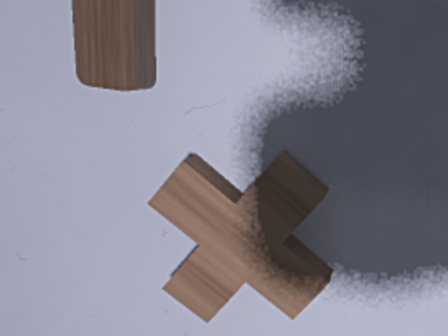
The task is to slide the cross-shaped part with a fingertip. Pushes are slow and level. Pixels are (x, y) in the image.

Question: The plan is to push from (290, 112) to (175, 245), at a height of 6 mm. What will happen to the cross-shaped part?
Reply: It slides, and turns counterclockwise by about 45° (seen from above).
